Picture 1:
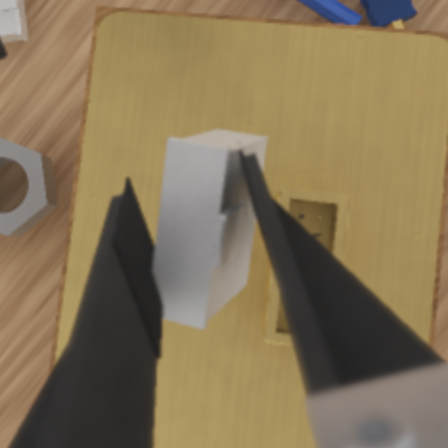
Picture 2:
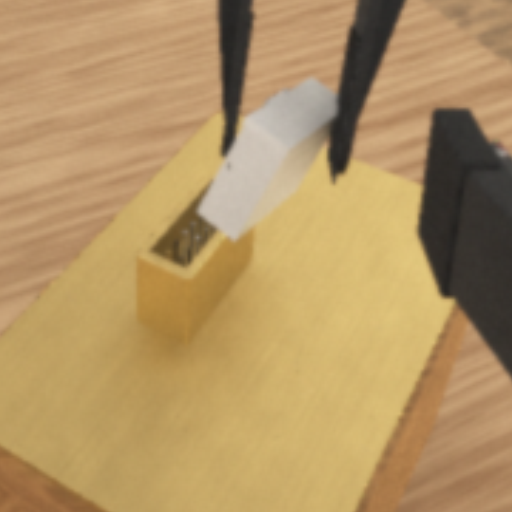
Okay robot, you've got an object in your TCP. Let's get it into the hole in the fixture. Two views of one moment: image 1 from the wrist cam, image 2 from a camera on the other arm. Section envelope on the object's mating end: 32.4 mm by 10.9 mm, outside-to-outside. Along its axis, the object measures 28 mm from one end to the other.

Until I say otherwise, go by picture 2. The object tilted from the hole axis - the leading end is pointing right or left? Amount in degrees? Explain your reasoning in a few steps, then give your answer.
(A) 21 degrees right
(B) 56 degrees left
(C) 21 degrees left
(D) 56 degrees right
Leading end at x=248, y=201
20 mm back along its center line: x=285, y=137
If it were straight, that would be at x=254, y=136
The difference has a component of 31.9 px right
At about 4.47 px/mm, that's 31.9 / 4.47 = 7.1 mm
Its tail end leans asin(7.1 / 20) = 21° that way, so its leading end points left
Answer: C
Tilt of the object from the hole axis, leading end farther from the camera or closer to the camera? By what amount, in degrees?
6 degrees closer
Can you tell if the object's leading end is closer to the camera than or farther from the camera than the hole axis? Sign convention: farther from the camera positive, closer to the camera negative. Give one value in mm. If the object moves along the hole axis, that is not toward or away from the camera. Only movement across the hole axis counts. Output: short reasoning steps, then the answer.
Leading end at x=248, y=201, hole at x=199, y=221
Gap along the axis ≈ 26.7 mm
Pushed straight in, it lands at x=241, y=277
Its miss has a component of 53.1 px closer to the camera
Scale that way ≈ 2.79 px/mm
Offset = 53.1 / 2.79 = 19.0 mm
Answer: -19.0
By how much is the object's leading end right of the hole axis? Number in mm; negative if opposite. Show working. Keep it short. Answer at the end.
Leading end at x=248, y=201, hole at x=199, y=221
Gap along the axis ≈ 26.7 mm
Pushed straight in, it lands at x=241, y=277
Its miss has a component of 45.6 px right
Scale that way ≈ 3.81 px/mm
Offset = 45.6 / 3.81 = 12.0 mm
Answer: 12.0
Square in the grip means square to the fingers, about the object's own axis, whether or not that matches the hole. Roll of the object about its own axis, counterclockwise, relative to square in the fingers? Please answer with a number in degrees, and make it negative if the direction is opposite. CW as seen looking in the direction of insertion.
-26
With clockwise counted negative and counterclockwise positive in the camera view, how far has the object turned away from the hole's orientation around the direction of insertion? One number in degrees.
-4°
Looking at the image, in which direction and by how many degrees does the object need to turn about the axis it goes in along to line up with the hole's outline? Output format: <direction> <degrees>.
counterclockwise 4
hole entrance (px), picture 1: x=307, y=268
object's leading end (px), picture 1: x=232, y=207
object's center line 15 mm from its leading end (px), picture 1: x=209, y=220
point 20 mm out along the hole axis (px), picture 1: x=315, y=271
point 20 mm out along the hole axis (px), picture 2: x=202, y=166
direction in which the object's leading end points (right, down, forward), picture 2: [-0.39, 0.77, 0.50]
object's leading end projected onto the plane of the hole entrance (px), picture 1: x=233, y=211
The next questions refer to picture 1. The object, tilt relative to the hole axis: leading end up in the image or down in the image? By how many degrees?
13 degrees up
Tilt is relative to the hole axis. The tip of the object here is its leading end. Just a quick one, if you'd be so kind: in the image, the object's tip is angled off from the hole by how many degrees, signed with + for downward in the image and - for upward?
-13°
